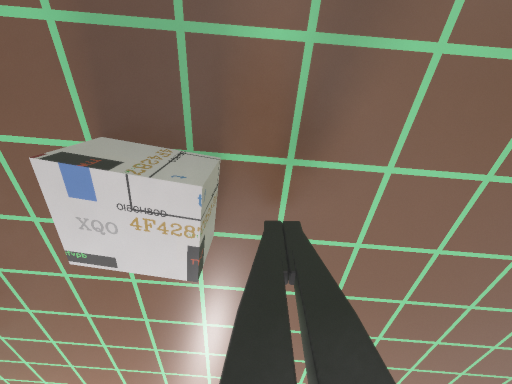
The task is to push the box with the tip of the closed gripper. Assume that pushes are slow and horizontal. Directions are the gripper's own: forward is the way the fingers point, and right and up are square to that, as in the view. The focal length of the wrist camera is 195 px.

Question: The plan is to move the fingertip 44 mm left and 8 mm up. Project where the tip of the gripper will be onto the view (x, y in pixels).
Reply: (197, 212)

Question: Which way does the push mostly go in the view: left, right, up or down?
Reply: left

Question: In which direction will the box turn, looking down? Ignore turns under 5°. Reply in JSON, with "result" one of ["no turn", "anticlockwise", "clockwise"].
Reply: {"result": "no turn"}
